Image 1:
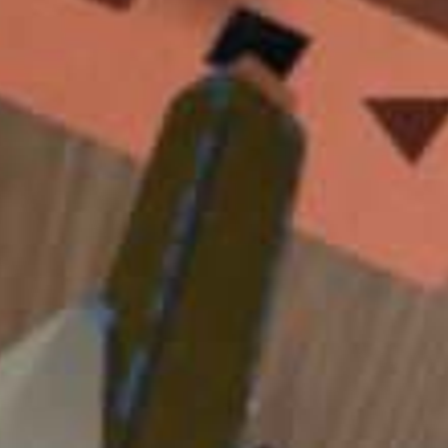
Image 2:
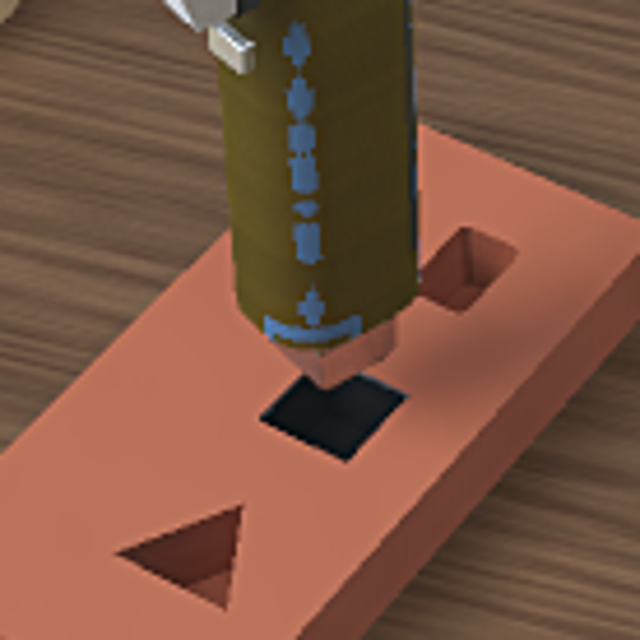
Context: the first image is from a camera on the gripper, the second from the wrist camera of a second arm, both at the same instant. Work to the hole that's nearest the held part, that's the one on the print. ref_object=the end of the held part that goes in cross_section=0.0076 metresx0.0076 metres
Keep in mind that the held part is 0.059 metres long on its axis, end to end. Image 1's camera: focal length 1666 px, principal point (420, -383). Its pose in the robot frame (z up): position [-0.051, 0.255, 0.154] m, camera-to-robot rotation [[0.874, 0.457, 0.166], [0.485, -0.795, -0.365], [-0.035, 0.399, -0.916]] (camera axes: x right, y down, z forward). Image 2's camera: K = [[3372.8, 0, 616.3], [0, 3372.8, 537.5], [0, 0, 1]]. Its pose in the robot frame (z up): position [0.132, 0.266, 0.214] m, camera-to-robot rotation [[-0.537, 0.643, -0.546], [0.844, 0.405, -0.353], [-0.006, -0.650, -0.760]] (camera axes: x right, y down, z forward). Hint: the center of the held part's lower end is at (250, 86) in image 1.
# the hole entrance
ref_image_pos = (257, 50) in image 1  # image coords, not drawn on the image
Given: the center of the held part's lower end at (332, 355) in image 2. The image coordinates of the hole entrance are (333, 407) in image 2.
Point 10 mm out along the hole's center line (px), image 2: (325, 322)
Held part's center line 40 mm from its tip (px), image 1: (160, 394)

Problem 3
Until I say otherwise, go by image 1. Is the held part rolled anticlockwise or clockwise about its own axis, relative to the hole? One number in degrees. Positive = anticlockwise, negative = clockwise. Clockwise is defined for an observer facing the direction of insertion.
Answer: -17

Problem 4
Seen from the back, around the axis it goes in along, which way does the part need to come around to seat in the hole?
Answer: Counterclockwise
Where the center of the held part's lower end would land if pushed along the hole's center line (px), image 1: (257, 48)
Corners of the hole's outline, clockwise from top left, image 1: (239, 5), (310, 38), (274, 94), (204, 61)

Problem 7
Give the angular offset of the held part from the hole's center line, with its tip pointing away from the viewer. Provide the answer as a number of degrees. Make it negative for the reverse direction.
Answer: 1
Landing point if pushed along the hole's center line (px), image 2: (337, 407)

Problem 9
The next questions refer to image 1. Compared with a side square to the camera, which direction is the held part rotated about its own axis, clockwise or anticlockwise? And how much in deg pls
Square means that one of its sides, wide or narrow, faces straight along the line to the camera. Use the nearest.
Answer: Clockwise, 31 degrees
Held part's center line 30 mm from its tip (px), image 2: (316, 63)
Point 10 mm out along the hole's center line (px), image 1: (245, 112)

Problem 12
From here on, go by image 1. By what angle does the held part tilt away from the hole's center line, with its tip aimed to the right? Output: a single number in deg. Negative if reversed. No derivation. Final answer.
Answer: 3
